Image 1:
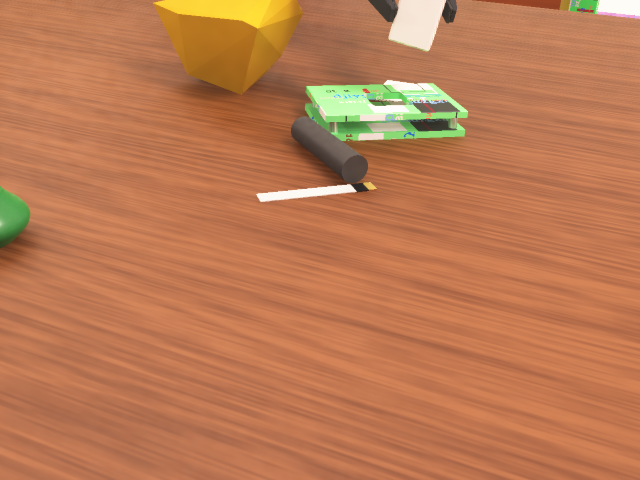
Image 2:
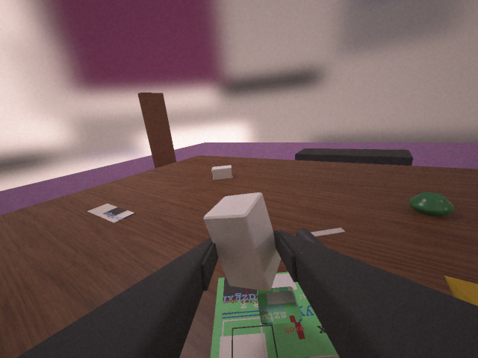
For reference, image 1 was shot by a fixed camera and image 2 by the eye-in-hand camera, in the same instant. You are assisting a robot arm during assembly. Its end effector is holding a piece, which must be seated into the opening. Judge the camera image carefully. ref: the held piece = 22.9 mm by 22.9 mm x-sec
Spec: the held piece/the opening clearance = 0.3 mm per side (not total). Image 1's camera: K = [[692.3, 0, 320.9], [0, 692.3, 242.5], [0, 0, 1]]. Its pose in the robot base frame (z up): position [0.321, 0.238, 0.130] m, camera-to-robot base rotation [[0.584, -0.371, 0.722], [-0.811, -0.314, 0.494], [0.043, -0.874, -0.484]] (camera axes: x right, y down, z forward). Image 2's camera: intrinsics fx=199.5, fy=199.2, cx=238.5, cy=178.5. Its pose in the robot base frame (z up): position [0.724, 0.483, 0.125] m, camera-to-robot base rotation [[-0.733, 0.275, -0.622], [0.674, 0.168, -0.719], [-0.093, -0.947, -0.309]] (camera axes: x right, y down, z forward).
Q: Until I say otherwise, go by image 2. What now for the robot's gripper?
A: Tilt the piece's upper end 12° right, pivoting on its tip. Roll it 26° counterclockwise, as seen from its upper end. Shift the piece 11.0 mm right and 6.0 mm away from the camera. Then slide it straight in.
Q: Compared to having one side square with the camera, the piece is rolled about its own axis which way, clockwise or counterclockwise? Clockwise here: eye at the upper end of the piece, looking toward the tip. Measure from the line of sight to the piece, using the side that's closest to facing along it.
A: Clockwise
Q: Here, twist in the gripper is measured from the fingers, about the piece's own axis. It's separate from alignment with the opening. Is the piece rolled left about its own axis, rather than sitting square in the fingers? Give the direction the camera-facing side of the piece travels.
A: Yes
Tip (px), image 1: (410, 42)
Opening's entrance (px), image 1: (387, 99)
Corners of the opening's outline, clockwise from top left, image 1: (362, 93), (401, 92), (414, 104), (373, 106)
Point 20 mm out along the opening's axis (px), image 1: (391, 63)
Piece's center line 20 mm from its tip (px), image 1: (421, 5)
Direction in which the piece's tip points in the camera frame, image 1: [-0.25, 0.85, 0.46]
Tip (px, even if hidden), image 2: (256, 271)
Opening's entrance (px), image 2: (277, 303)
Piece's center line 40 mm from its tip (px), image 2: (233, 205)
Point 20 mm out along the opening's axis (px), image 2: (276, 277)
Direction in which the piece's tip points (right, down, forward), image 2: [0.29, 0.92, 0.26]
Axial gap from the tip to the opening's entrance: 30.0 mm
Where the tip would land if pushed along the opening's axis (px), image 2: (259, 313)
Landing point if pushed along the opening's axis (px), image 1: (404, 95)
